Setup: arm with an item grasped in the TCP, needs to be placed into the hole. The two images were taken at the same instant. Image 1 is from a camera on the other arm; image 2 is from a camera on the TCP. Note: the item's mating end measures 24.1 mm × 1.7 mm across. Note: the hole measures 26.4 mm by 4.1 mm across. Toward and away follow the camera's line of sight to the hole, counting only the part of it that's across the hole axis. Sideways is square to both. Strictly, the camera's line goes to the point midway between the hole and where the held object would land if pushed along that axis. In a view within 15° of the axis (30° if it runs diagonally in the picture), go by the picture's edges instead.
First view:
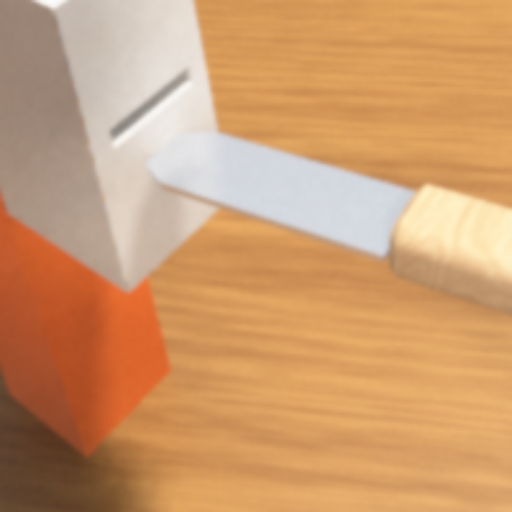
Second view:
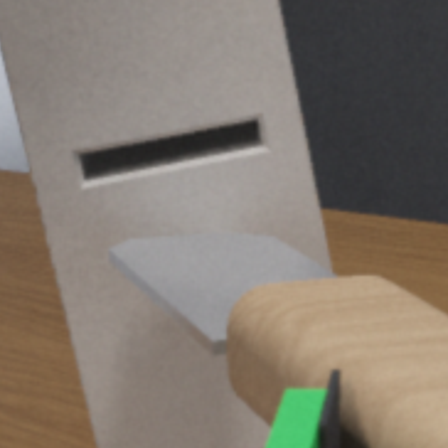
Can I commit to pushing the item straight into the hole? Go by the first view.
No. Tilt the item's rear end 9° toward the bottom of the picture and 8° toward the viewer, pivoting on its tip. Turn it 10° anticlockwise, as seen from its rear end. Move the item 8.6 mm toward the top of the picture and 9.3 mm toward the viewer. Then push it straight in.
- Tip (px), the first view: (161, 150)
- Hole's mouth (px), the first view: (152, 105)
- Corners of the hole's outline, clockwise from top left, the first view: (112, 131), (188, 69), (190, 82), (115, 143)
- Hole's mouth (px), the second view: (171, 150)
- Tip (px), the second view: (178, 238)
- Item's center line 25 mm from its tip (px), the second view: (223, 271)
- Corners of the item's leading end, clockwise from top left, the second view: (130, 238), (225, 232), (225, 237), (131, 244)
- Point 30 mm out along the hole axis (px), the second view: (177, 188)
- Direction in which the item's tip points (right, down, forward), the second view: [-0.38, -0.24, 0.89]
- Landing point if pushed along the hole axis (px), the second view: (178, 236)
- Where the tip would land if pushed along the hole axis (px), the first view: (156, 148)
